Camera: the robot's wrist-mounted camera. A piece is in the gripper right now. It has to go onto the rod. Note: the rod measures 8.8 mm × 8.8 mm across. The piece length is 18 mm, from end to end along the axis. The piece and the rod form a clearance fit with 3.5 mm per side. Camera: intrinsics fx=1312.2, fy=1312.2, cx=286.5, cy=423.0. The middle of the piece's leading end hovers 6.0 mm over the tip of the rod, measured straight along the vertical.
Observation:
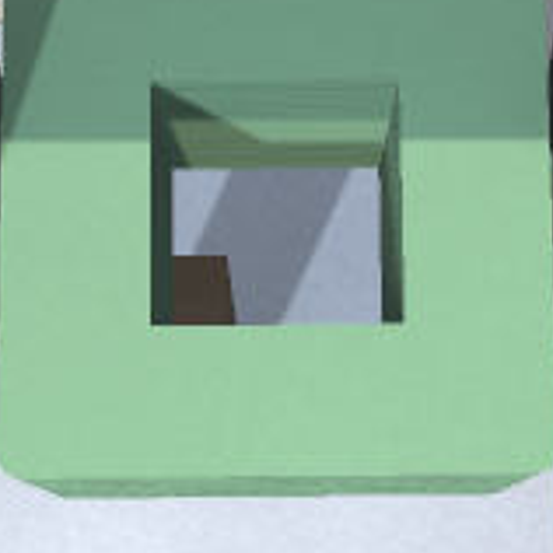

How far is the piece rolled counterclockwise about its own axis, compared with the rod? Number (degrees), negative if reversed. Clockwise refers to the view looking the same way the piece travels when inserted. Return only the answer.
0.0
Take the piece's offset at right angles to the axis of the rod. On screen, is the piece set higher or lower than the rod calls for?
higher
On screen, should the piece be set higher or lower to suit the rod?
lower
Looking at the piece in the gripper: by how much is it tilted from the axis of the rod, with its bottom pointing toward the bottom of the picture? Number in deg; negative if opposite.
0.1
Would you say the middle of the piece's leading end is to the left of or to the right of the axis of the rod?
right
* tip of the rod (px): [172, 309]
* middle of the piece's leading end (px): [276, 269]
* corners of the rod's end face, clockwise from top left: [117, 256], [227, 255], [227, 362], [117, 363]
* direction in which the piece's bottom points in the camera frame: [-0.01, 0.13, 0.99]
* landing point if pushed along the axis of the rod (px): [276, 287]
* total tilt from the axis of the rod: 0.3°
